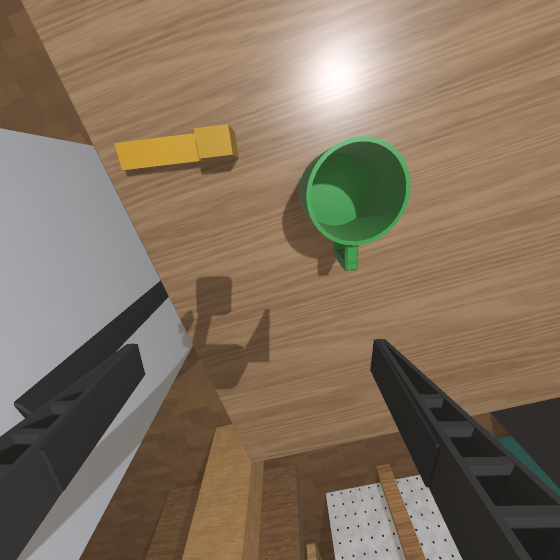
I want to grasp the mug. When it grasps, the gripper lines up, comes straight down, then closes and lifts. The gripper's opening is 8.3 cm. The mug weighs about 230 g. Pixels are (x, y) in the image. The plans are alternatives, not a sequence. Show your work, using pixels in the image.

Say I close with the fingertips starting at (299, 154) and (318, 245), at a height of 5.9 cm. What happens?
Way in: clear.
The fingers overlap it by 3.1 cm from their tips.
They meet a corner or a slope.
That's too steep for friction to hold.
Answer: It slips out as the fingers close.

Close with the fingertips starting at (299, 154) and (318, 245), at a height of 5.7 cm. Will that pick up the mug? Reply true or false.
Way in: clear.
The fingers overlap it by 3.2 cm from their tips.
They meet a corner or a slope.
That's too steep for friction to hold.
Answer: false

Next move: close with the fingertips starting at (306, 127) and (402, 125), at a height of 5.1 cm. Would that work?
Way in: clear.
Between the pads: nothing. They close 0.6 cm to the side of it.
Answer: No

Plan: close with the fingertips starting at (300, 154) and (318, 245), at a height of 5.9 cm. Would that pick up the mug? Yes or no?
Way in: clear.
The fingers overlap it by 3.0 cm from their tips.
They meet a corner or a slope.
That's too steep for friction to hold.
Answer: No

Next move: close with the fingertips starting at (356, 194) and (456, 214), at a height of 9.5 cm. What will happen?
Way in: clear.
Between the pads: nothing. They close 0.6 cm short of it.
Answer: The fingers miss it, and close on air.

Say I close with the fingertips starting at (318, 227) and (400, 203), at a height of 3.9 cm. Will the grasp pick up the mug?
Way in: a finger hits the mug at (325, 235).
Answer: No.
